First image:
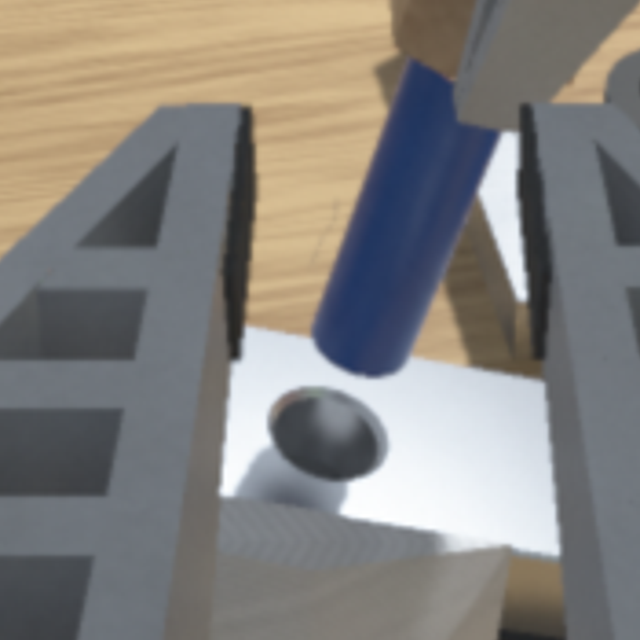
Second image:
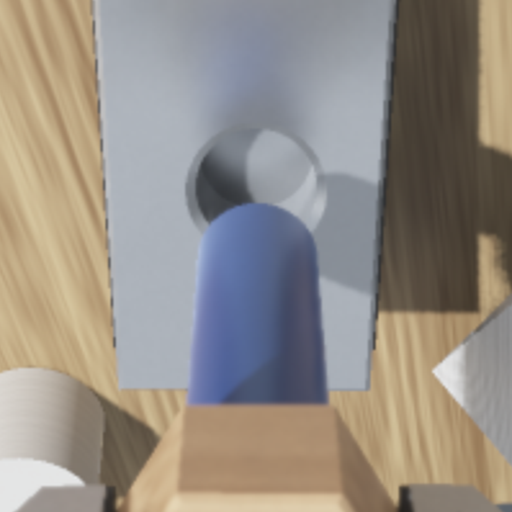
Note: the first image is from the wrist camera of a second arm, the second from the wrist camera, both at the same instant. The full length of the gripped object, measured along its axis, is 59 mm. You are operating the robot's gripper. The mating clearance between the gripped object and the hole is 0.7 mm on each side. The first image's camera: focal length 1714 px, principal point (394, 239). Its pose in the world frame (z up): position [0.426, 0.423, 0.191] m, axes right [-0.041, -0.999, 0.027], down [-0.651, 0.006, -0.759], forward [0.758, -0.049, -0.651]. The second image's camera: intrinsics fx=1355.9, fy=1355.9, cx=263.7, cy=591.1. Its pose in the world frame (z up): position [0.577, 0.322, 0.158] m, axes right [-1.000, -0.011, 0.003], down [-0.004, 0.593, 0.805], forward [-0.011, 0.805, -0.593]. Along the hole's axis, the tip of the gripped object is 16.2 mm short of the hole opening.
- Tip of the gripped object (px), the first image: (359, 344)
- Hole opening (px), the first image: (328, 432)
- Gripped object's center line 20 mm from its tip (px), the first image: (406, 222)
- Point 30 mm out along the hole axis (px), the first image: (395, 262)
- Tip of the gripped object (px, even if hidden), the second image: (257, 257)
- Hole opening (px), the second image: (256, 192)
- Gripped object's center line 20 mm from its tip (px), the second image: (257, 349)
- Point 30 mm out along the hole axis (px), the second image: (256, 313)
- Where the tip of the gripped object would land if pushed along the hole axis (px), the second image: (257, 197)
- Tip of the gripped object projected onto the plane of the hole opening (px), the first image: (324, 432)
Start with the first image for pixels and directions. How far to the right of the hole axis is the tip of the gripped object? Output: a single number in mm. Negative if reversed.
0
